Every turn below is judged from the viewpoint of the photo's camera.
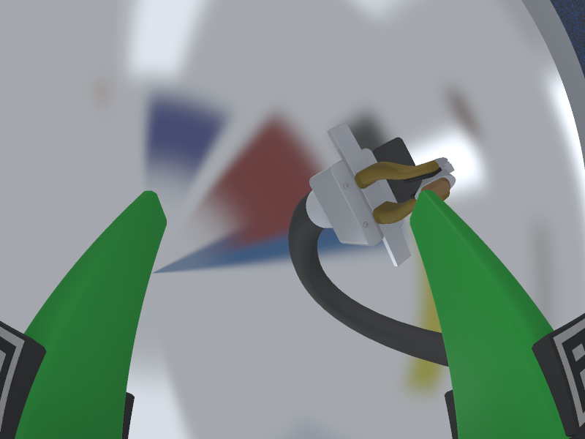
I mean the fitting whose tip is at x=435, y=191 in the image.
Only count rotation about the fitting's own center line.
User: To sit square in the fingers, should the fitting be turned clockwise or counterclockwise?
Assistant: clockwise

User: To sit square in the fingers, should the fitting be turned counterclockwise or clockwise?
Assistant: clockwise
